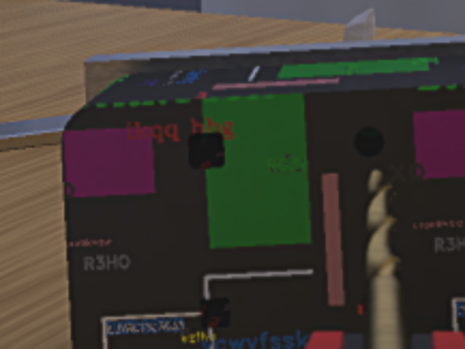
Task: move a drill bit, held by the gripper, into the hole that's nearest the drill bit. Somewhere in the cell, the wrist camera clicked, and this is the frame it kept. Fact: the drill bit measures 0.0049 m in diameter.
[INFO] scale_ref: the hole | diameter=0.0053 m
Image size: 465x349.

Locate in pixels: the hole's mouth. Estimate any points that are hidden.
(369, 141)
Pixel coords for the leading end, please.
(381, 182)
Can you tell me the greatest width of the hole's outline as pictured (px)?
30 px
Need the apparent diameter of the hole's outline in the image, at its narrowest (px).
30 px
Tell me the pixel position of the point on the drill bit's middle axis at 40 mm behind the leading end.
(385, 312)
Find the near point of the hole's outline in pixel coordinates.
(369, 126)
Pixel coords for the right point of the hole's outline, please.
(384, 142)
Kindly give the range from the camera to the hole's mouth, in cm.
15.9 cm
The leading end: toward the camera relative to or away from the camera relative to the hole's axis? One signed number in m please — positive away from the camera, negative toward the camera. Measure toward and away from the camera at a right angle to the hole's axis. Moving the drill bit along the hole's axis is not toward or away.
0.004
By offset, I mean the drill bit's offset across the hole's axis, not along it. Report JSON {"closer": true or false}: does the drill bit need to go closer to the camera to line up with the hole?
{"closer": true}
